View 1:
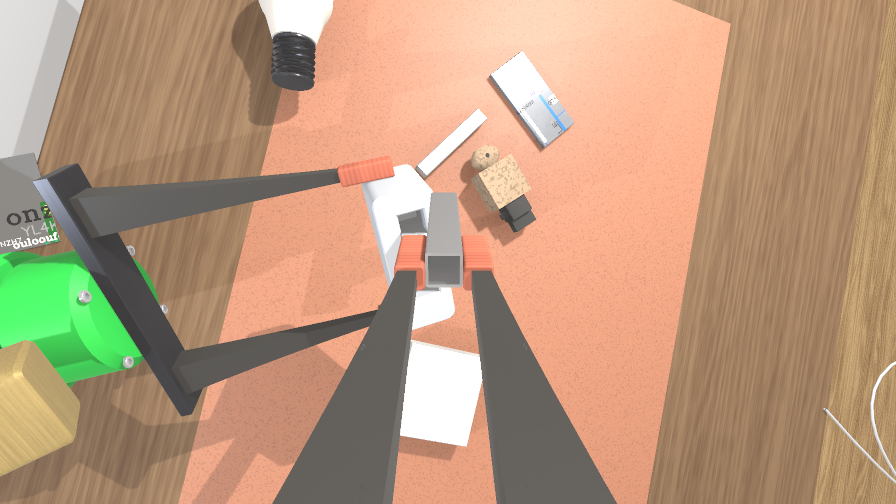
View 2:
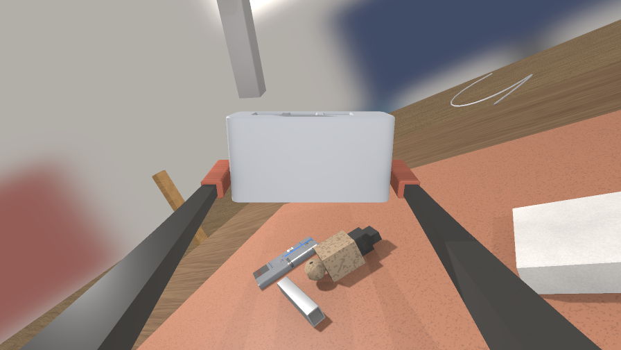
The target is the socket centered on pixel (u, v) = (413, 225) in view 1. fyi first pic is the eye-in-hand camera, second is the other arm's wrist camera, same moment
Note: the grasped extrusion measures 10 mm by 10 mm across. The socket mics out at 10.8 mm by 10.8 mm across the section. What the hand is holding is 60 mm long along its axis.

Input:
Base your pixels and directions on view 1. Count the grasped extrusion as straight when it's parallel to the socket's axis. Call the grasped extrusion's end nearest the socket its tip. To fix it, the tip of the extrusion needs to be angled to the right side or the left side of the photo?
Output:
It needs to be angled to the left side.
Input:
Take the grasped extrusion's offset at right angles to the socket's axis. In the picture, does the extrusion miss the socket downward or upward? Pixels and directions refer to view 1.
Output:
It misses upward in the picture.
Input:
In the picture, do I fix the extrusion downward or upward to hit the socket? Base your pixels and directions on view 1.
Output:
Fix it downward in the picture.
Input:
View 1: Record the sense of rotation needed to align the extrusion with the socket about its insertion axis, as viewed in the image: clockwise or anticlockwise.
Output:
anticlockwise
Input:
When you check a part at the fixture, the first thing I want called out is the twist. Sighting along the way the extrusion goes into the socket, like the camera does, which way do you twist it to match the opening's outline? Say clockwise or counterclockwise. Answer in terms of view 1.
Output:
counterclockwise
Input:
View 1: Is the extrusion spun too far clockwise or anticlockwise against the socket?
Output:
clockwise
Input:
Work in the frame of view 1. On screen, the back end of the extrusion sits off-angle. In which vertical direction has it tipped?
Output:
Up
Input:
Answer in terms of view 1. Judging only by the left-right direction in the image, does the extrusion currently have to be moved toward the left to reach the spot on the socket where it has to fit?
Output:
Yes
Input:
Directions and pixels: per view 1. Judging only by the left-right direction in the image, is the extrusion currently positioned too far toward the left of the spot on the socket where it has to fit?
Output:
No
